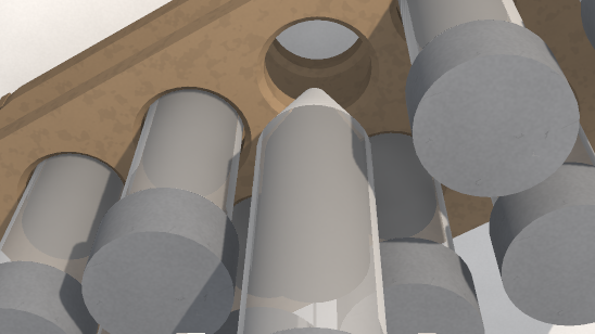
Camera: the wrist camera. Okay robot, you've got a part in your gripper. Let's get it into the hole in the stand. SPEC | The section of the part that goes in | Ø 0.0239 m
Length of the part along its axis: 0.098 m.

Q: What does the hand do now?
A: Move the part 0.0008 m to the right and 0.0034 m nearer to the camera. Then slide it straight in.

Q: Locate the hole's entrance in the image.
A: (317, 72)

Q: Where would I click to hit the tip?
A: (314, 99)

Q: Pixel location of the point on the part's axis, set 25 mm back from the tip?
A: (313, 163)

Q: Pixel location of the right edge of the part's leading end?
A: (327, 98)

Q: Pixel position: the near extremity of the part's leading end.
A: (314, 87)

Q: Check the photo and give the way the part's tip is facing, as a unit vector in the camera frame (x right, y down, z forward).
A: [0.00, -0.47, 0.88]

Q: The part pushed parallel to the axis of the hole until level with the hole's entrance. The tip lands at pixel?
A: (314, 85)

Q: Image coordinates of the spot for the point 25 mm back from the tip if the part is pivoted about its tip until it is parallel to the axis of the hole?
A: (314, 159)
